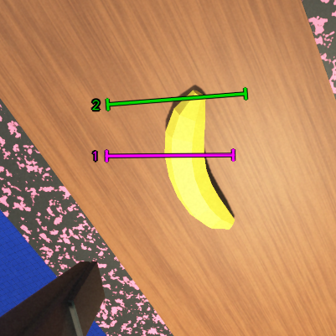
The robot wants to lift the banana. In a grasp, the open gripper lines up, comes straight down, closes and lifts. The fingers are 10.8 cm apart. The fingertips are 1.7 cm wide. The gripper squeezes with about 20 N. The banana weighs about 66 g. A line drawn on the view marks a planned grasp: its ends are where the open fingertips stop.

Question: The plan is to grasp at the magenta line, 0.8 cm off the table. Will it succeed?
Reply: Yes.
